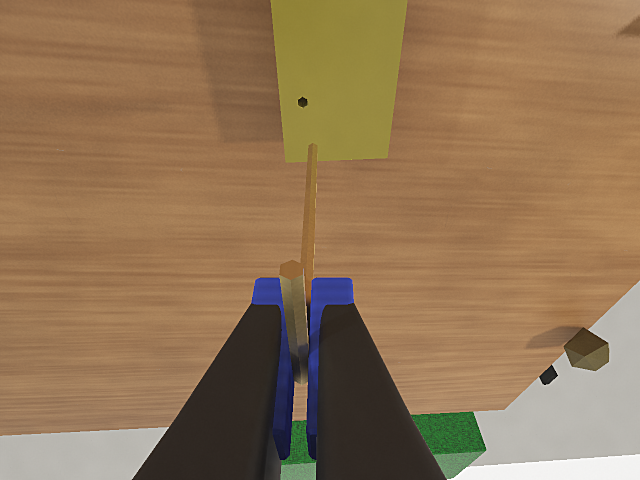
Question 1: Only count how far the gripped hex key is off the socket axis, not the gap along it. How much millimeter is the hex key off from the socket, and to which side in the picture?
2 mm to the right

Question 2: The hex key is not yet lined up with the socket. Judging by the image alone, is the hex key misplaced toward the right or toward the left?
Toward the right

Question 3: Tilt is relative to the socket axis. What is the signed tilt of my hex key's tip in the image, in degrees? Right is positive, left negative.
5°

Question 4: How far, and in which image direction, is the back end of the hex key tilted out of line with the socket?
5° to the left

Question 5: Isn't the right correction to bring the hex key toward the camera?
Yes

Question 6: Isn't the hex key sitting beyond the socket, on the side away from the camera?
Yes

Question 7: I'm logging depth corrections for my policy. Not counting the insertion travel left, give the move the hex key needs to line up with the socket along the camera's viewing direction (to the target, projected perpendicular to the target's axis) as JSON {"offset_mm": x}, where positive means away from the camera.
{"offset_mm": -6}
